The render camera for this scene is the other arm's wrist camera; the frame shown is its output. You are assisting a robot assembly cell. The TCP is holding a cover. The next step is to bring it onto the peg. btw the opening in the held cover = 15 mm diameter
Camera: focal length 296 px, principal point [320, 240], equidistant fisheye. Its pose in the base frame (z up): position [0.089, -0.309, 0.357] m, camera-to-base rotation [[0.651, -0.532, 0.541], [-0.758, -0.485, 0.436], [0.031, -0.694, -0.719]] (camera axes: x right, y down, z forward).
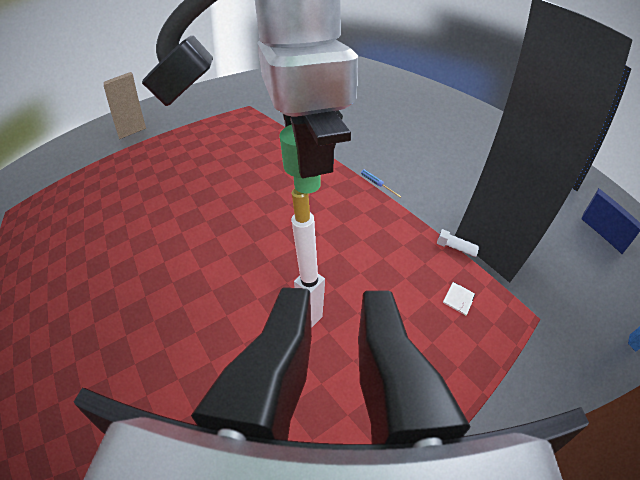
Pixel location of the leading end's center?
[307, 185]

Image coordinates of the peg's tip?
[299, 190]

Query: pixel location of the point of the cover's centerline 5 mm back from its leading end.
[307, 180]

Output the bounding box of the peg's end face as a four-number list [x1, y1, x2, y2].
[293, 186, 306, 195]

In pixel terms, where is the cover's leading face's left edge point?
[294, 186]

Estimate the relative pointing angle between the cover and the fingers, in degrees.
1

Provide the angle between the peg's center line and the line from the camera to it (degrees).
50

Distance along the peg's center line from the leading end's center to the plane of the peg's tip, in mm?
4.0 mm

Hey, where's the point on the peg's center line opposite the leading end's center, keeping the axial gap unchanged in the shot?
[299, 187]

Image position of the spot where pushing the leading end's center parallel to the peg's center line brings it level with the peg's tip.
[307, 188]

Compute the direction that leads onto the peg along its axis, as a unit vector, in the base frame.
[0.10, 0.00, -1.00]

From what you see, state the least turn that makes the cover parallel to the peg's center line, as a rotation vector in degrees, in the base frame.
[-1, 0, 0]

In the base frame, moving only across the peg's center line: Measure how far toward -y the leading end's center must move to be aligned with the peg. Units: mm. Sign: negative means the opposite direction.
-3.5

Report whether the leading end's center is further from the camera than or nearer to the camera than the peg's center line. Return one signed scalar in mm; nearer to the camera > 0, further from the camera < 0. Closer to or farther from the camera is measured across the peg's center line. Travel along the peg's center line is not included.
-1.6

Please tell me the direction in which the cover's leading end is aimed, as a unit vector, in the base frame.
[0.09, 0.01, -1.00]
